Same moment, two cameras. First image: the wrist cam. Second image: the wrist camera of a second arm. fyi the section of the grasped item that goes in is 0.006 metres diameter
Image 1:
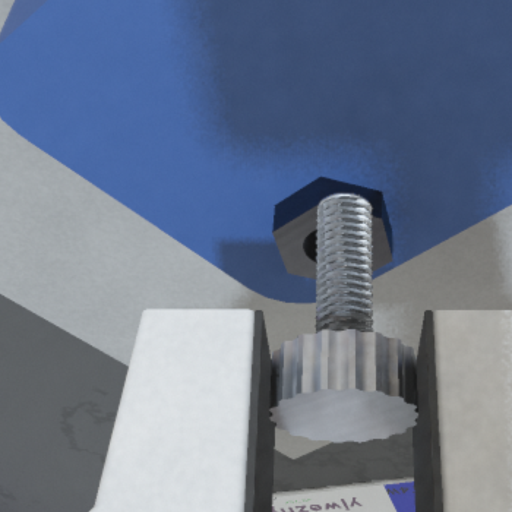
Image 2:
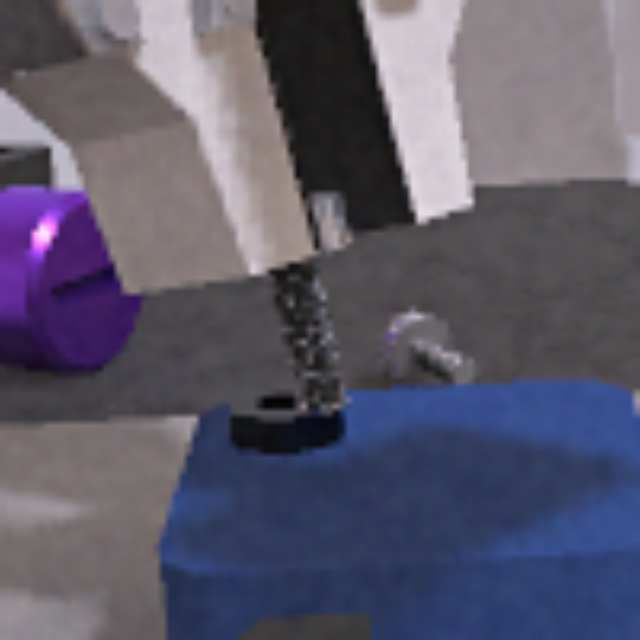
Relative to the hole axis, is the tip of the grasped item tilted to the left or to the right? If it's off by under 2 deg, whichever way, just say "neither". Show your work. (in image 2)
Tip at (324, 409)
10 mm back along its center line: (304, 323)
If it were straight, that would be at (317, 323)
The difference has a component of 13.2 px to the left
At about 9.0 px/mm, that's 13.2 / 9.0 = 1.5 mm
Its rear end leans asin(1.5 / 10) = 9° that way, so its tip points to the right
Final answer: Right
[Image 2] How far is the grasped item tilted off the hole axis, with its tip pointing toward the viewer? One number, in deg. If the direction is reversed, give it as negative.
7
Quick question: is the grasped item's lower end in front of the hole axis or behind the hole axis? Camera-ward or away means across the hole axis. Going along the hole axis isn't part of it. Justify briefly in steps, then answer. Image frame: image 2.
Image 2: tip at (324, 409), hole at (286, 401)
Image 1: tip at (344, 206), hole at (333, 246)
Let g be the gap along the axis, d the offset away from image 2's camera, and s the offset to the right in image 2
s ≈ 4.3 mm
In image 2 it looks -1.2 mm out along the axis: 0.96 g + 0.29 d = -1.2
In image 1 it looks 1.0 mm across the axis (right is positive): -0.67 d - 0.74 s = 1.0
Solving: g = 0.6 mm, d = -6.2 mm
Final answer: In front
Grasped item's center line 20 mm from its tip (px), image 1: (344, 381)
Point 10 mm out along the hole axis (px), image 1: (330, 317)
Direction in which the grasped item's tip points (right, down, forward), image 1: [0.01, -0.82, 0.57]
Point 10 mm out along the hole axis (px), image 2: (279, 318)
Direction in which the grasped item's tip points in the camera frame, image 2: [0.19, 0.95, 0.26]
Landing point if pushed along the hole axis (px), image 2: (325, 414)
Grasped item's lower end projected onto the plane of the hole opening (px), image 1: (344, 202)
